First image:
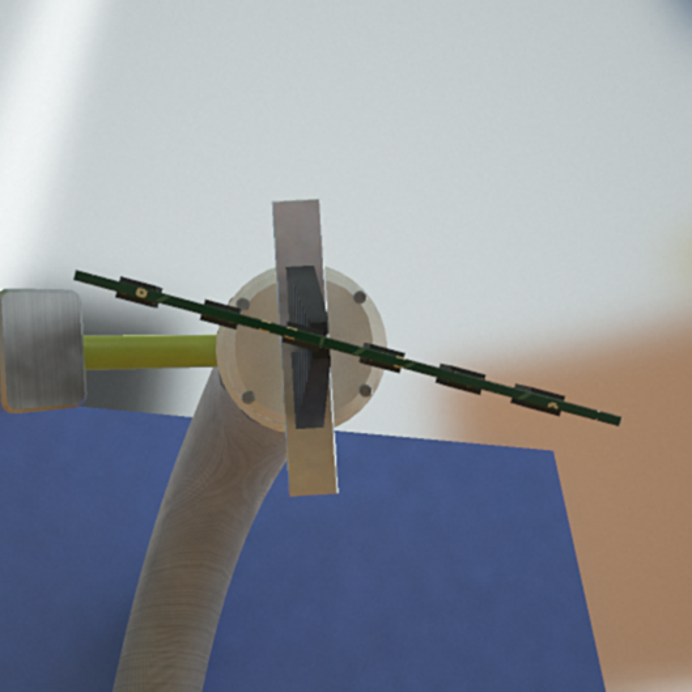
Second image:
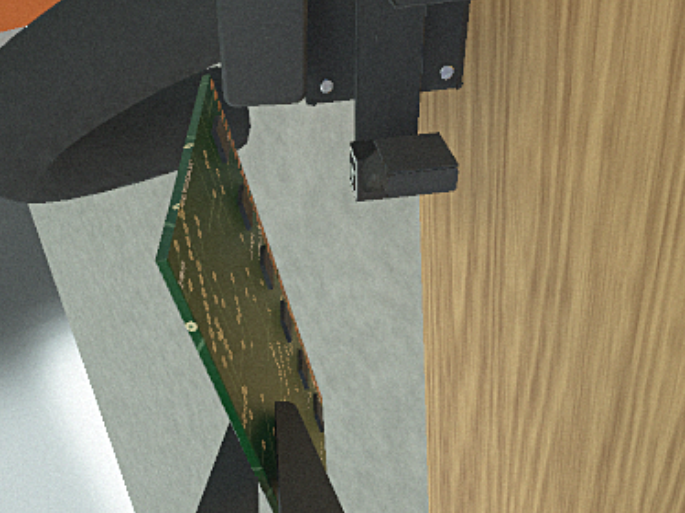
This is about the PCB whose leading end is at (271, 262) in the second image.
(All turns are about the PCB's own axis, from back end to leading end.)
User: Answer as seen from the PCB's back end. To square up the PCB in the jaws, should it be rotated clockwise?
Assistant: Yes
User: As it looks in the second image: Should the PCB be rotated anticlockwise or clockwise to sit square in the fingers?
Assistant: Clockwise
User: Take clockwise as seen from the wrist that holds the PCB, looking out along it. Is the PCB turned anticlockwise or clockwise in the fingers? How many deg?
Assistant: Anticlockwise, 18°
